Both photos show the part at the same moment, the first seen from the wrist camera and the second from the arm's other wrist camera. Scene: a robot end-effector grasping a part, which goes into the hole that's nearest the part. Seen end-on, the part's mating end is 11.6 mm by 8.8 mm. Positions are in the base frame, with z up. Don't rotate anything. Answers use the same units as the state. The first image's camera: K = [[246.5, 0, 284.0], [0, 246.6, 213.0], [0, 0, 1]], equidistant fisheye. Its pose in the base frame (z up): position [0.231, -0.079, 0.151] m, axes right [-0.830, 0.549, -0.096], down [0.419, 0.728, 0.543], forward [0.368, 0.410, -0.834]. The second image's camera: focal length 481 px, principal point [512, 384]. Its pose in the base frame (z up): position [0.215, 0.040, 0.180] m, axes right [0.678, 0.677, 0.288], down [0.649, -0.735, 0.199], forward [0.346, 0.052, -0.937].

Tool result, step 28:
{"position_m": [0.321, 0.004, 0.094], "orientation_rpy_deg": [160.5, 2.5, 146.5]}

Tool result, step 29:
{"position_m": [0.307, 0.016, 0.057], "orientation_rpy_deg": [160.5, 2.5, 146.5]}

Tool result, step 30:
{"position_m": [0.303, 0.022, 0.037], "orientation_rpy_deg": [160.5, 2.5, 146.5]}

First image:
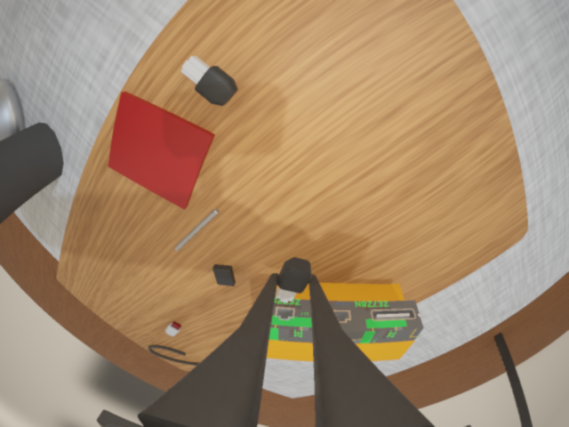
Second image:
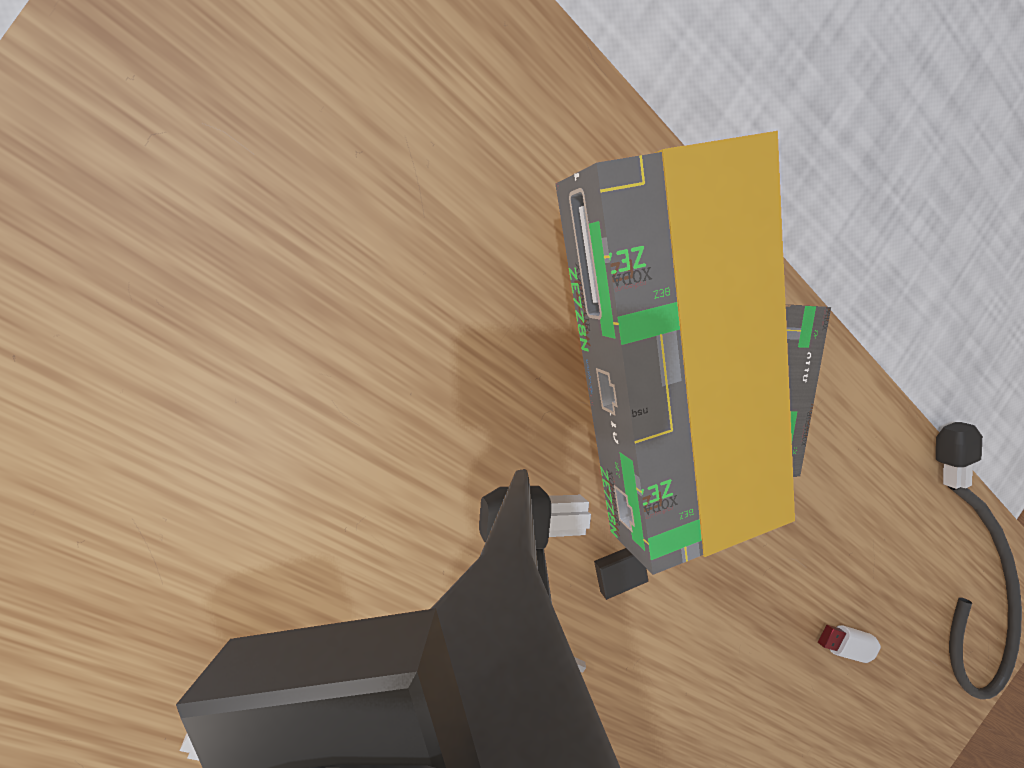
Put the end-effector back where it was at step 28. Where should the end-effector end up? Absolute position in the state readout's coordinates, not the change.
[0.321, 0.004, 0.094]
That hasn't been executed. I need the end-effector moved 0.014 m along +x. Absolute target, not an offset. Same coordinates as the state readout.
[0.317, 0.022, 0.037]
